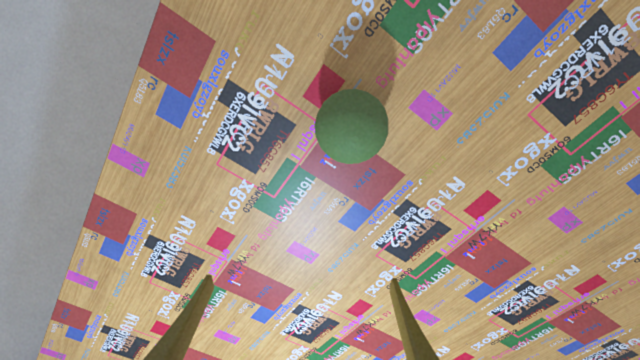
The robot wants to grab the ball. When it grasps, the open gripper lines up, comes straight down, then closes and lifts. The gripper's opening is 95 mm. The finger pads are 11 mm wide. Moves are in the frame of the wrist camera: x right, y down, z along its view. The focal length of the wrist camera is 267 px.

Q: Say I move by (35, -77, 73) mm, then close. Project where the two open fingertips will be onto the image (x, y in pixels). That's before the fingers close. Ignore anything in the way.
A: (291, 151) and (409, 153)

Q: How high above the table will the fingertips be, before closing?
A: 67 mm

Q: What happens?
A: The fingers miss it, and close on air.

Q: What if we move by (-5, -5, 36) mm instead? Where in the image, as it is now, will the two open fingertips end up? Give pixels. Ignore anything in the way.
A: (226, 253) and (368, 255)

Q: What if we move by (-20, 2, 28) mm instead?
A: (199, 266) and (347, 269)

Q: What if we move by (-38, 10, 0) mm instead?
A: (142, 299) and (319, 302)

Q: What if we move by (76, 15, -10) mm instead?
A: (356, 319) and (547, 322)

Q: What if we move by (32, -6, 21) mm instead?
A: (278, 258) and (433, 261)

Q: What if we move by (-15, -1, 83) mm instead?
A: (235, 242) and (347, 244)

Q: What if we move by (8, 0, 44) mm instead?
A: (249, 257) and (385, 259)

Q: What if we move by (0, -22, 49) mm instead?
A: (240, 224) and (372, 226)
